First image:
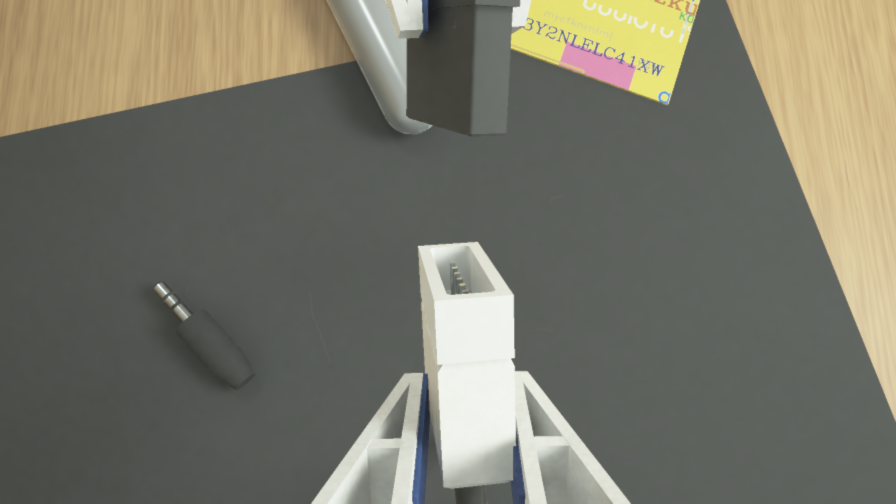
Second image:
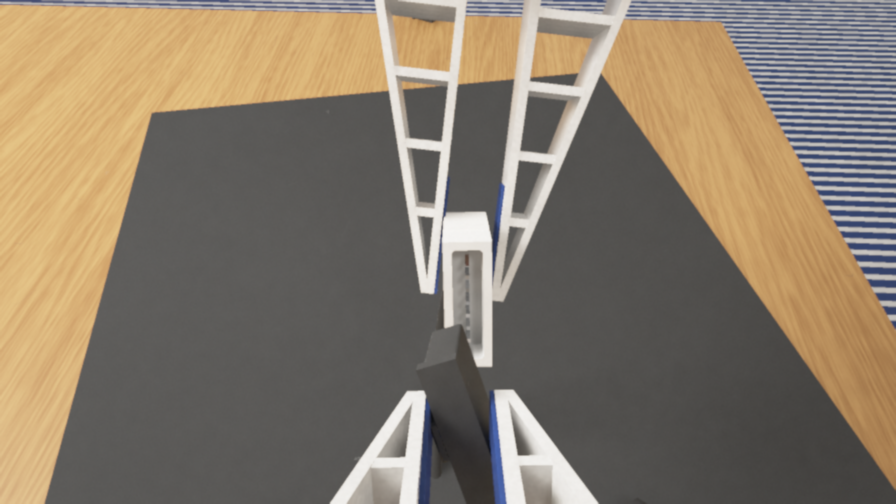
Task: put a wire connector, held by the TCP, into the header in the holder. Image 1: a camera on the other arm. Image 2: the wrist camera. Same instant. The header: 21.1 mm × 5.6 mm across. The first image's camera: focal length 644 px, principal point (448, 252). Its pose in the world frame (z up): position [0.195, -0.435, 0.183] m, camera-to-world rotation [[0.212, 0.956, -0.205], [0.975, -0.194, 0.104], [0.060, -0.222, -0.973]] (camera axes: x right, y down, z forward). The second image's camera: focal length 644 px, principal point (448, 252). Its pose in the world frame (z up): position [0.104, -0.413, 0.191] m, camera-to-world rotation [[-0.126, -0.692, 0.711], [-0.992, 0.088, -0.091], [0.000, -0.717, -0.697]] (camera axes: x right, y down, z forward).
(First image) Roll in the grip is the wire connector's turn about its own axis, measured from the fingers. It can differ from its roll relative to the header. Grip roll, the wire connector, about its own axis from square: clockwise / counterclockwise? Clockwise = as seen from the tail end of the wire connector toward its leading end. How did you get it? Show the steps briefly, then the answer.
Across its leading end, its midline runs from (433, 126) to (468, 125)
Square in the fingers, that would run from (432, 125) to (470, 126)
So it's rolled about 18° counterclockwise
Answer: Counterclockwise
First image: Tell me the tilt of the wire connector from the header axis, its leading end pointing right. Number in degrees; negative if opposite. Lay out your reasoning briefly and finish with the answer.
Leading end at (451, 125)
10 mm back along its center line: (453, 44)
If it were straight, that would be at (448, 44)
The difference has a component of 5.4 px right
At about 8.0 px/mm, that's 5.4 / 8.0 = 0.7 mm
Its tail end leans asin(0.7 / 10) = 4° that way, so its leading end points left
Answer: -4
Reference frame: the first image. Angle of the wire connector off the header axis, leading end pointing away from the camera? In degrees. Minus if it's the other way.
3
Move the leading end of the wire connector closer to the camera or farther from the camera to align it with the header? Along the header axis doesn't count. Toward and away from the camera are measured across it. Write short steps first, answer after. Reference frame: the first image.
The first image: leading end at (451, 125), header at (459, 267)
The second image: leading end at (467, 385), header at (468, 306)
Let g be the gap along the axis, d the offset away from the first image's camera, and s the offset to the right in the first image
s ≈ -0.3 mm
In the first image it looks 18.3 mm out along the axis: 0.96 g + 0.28 d = 18.3
In the second image it looks 12.5 mm out along the axis: 0.37 g + 0.92 d - 0.15 s = 12.5
Solving: g = 17.1 mm, d = 6.7 mm
Answer: Closer
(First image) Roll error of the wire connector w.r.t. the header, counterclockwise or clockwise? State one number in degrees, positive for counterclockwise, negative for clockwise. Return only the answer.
18
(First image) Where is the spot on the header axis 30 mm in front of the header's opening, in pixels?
(449, 14)
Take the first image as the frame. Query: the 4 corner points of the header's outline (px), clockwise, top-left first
(429, 248), (468, 245), (496, 291), (446, 295)
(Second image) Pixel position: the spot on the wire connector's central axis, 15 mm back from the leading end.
(462, 433)
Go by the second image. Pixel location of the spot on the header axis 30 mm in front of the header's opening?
(472, 386)
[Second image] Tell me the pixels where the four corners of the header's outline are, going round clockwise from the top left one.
(451, 250), (483, 249), (483, 358), (453, 359)
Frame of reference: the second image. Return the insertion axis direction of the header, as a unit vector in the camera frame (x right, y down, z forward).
[0.01, -0.29, 0.96]
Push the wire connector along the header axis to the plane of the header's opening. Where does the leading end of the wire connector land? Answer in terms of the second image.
(465, 340)
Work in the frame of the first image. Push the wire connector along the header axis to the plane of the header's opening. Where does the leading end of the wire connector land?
(456, 253)
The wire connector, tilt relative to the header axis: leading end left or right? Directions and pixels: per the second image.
Right
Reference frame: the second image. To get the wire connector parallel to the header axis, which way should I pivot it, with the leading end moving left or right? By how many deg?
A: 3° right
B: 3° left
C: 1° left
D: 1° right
B
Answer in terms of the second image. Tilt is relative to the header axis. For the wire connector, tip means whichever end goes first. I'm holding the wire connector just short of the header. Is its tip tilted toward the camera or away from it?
Away from the camera.
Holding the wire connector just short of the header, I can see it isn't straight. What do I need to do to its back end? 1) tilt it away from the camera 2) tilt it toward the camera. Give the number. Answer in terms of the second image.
1
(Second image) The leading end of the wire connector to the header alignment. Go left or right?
Right
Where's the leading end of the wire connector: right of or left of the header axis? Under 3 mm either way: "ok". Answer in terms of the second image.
ok
